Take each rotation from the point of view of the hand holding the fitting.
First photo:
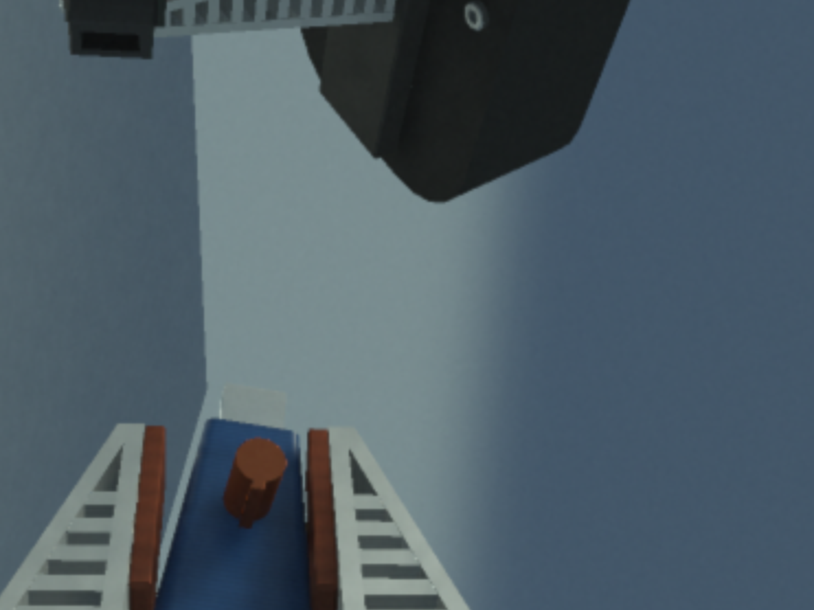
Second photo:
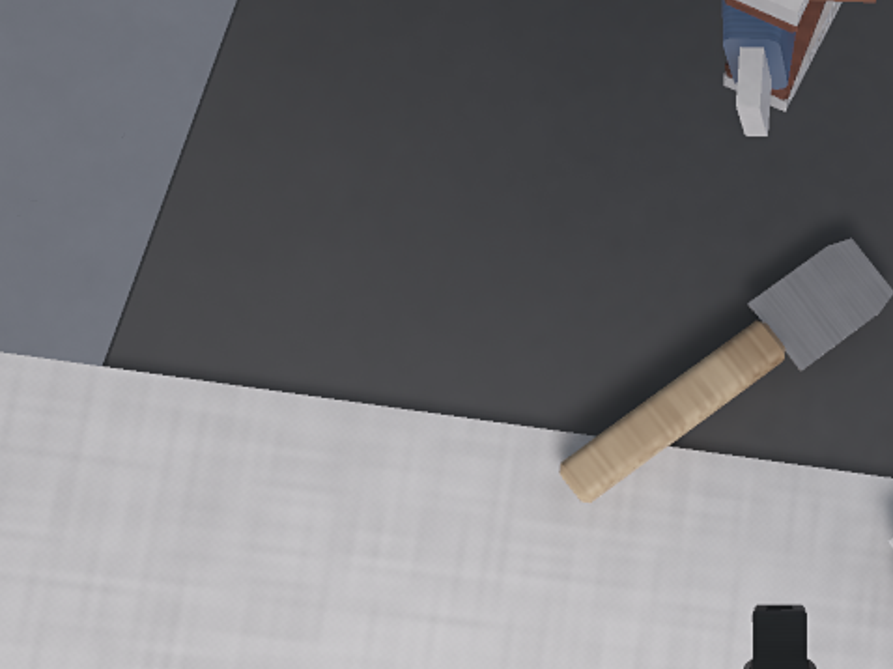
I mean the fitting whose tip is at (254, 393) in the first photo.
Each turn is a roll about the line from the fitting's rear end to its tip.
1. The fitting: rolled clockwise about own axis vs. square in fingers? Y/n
Yes
